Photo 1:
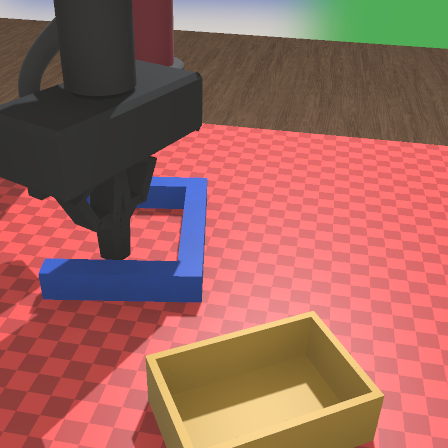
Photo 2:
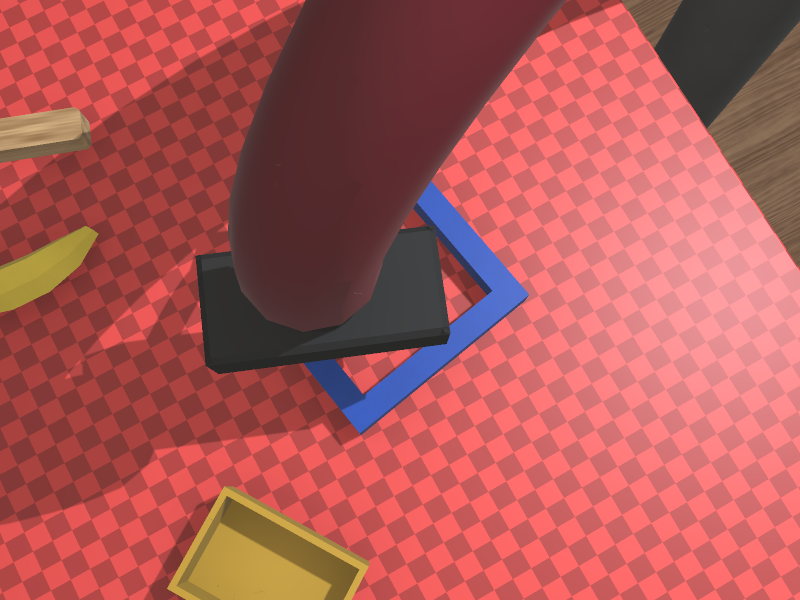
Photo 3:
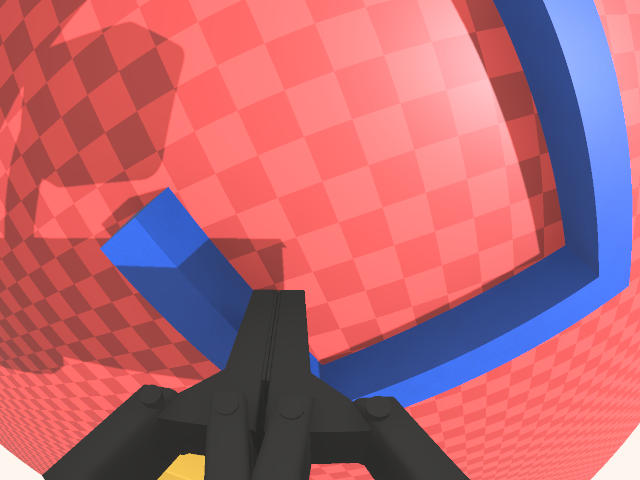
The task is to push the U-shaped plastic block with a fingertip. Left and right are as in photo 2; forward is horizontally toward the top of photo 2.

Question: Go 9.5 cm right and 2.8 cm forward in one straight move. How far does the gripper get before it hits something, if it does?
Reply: About 8.4 cm
